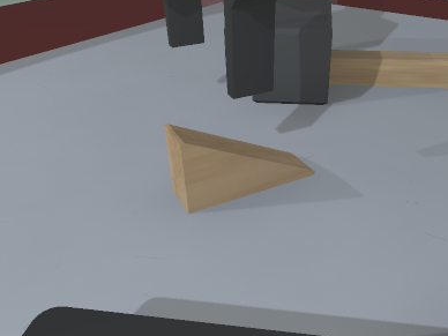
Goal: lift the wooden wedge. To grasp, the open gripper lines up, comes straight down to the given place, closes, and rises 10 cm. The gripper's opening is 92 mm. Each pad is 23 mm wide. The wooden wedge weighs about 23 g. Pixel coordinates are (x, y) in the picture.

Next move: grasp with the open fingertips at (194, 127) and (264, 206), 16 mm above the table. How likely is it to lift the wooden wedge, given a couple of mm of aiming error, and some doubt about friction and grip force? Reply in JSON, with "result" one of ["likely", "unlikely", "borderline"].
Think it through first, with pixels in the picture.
Way in: clear.
The fingers overlap it by 17 mm from their tips.
Width at the pads: 22 mm
Once gripped, the pads press on it head-on.
Weight: about 23 g
Center of mass: (225, 166), 0 mm horizontally from the middle of where it's gripped
The pads can hold that.
Answer: {"result": "likely"}
